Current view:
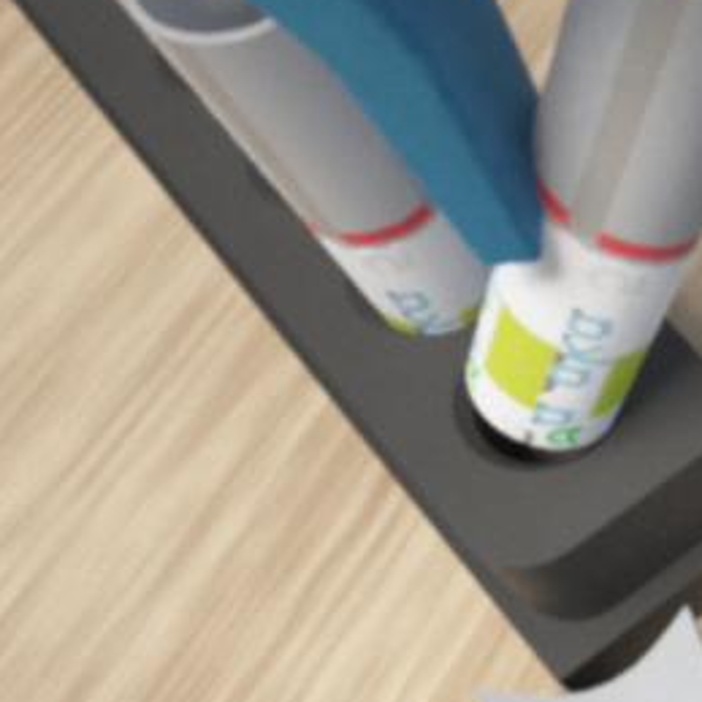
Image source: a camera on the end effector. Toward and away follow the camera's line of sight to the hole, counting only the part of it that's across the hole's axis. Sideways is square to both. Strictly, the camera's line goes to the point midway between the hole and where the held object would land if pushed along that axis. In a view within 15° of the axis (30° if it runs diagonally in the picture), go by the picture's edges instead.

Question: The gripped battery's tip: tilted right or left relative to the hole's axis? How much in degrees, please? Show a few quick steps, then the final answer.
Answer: Tip at (544, 389)
50 mm back along its center line: (661, 77)
If it were straight, that would be at (334, 67)
The difference has a component of 278.2 px right
At about 11.48 px/mm, that's 278.2 / 11.48 = 24.2 mm
Its rear end leans asin(24.2 / 50) = 29° that way, so its tip points left
=> 29 degrees left
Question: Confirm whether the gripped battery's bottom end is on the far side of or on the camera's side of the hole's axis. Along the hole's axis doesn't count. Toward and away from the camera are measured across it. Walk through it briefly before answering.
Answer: Tip at (544, 389), hole at (540, 393)
Gap along the axis ≈ 4.5 mm
Pushed straight in, it lands at (555, 407)
Its miss has a component of 19.4 px towards the camera
Scale that way ≈ 6.5 px/mm
Offset = 19.4 / 6.5 = 3.0 mm
=> camera's side
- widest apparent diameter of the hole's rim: 147 px
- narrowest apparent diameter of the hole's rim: 122 px
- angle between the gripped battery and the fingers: 31 degrees
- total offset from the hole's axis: 3.1 mm
